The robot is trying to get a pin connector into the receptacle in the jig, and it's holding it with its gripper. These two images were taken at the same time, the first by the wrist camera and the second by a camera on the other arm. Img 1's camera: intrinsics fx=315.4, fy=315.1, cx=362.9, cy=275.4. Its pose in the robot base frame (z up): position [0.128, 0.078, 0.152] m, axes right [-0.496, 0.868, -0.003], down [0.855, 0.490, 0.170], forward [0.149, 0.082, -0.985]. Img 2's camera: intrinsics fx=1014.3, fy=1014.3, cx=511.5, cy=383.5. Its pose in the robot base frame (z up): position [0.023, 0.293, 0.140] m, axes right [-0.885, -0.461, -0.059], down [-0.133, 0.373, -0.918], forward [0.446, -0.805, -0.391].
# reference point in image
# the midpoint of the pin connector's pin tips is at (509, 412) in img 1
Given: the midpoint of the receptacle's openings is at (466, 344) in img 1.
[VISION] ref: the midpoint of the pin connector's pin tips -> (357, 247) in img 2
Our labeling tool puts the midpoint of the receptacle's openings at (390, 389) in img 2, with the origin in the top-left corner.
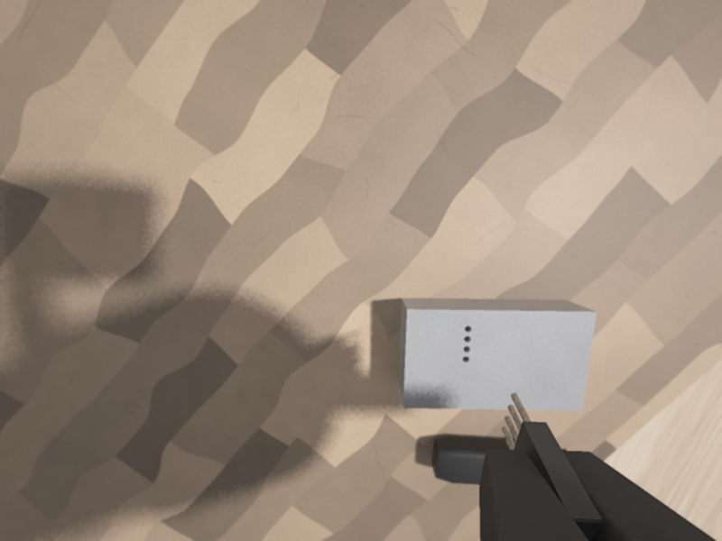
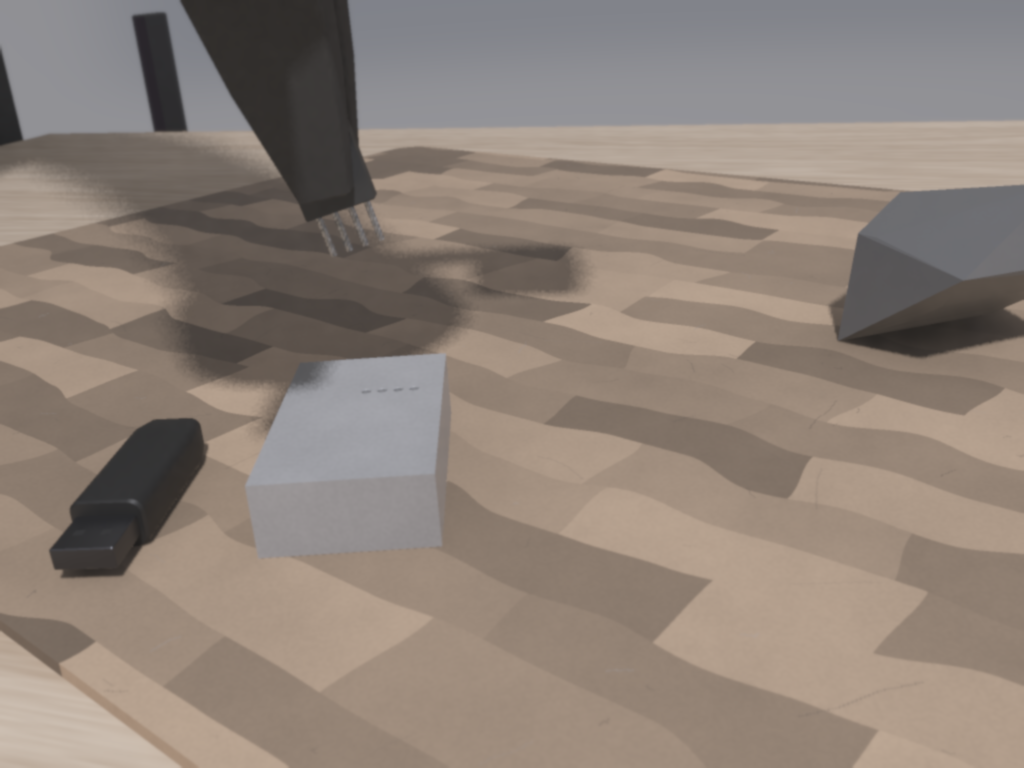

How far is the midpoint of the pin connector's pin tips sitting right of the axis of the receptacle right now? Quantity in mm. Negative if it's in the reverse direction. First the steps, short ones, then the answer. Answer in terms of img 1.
Tip at (509, 412), receptacle at (466, 344)
Gap along the axis ≈ 32.2 mm
Pushed straight in, it lands at (464, 354)
Its miss has a component of 1.5 px left
Scale that way ≈ 3.05 px/mm
Offset = 1.5 / 3.05 = 0.5 mm
Answer: -0.5
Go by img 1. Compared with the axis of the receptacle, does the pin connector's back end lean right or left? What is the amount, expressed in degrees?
2° left
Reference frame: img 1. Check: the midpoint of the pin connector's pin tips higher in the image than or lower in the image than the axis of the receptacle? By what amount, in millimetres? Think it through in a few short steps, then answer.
Tip at (509, 412), receptacle at (466, 344)
Gap along the axis ≈ 32.2 mm
Pushed straight in, it lands at (464, 354)
Its miss has a component of 9.5 px down in the image
Scale that way ≈ 2.89 px/mm
Offset = 9.5 / 2.89 = 3.3 mm
Answer: 3.3 mm lower
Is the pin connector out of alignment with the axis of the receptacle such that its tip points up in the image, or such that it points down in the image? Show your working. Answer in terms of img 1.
Tip at (509, 412)
10 mm back along its center line: (527, 453)
If it were straight, that would be at (531, 442)
The difference has a component of 11.8 px down in the image
At about 4.52 px/mm, that's 11.8 / 4.52 = 2.6 mm
Its back end leans asin(2.6 / 10) = 15° that way, so its tip points up in the image
Answer: Up
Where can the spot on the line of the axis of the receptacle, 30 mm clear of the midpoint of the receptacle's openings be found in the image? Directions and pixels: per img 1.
(508, 393)
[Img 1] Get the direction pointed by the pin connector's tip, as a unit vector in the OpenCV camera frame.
[0.04, -0.42, 0.91]
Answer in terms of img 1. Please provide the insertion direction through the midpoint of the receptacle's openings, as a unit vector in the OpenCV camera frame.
[0.00, -0.17, 0.99]
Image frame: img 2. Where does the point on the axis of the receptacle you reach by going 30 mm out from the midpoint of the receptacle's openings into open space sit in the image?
(374, 257)
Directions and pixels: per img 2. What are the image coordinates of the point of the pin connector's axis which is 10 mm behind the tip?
(339, 202)
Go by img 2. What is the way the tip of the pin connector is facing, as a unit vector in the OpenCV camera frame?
[0.32, 0.88, 0.35]
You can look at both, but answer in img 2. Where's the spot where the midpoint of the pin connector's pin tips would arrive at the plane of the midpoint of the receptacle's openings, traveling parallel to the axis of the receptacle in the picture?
(375, 389)
